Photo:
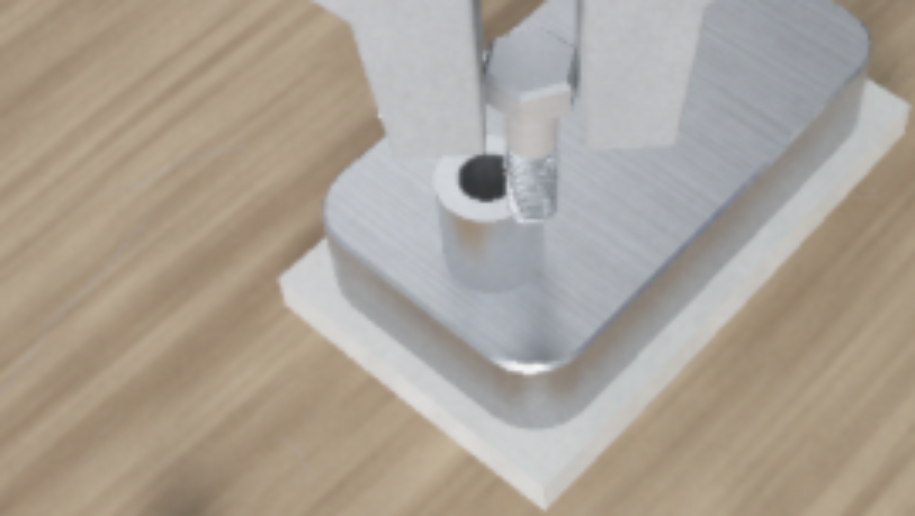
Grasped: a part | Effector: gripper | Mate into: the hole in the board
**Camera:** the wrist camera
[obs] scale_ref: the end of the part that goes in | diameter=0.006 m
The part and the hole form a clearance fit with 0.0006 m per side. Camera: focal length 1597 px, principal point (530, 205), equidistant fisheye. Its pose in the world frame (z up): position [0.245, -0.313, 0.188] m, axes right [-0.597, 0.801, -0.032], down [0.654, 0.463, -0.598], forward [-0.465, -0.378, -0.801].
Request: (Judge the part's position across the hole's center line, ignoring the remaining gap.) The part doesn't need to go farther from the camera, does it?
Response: Yes, it does.

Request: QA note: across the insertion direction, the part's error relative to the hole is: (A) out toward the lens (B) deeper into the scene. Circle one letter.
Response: A

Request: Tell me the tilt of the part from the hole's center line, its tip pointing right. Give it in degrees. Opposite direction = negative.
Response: -1

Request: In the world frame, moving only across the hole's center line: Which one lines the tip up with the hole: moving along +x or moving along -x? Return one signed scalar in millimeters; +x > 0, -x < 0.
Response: -1.2

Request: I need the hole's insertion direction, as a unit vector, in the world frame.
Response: [0.00, 0.00, -1.00]

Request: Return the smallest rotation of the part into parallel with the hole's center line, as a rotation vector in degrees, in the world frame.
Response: [1, 1, 0]

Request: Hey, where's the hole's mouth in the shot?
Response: (487, 177)

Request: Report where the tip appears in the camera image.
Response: (532, 204)

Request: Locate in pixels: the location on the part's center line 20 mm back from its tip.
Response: (531, 87)

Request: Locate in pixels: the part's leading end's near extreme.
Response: (533, 225)

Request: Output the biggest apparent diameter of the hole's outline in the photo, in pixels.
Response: 62 px

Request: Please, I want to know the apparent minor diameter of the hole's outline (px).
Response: 48 px

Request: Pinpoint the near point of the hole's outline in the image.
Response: (489, 201)

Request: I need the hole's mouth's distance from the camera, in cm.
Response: 18.6 cm

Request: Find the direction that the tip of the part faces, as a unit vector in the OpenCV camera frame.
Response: [0.01, 0.61, 0.79]

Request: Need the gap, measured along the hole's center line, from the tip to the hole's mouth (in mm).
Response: 1.8 mm

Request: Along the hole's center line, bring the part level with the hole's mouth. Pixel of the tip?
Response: (532, 214)
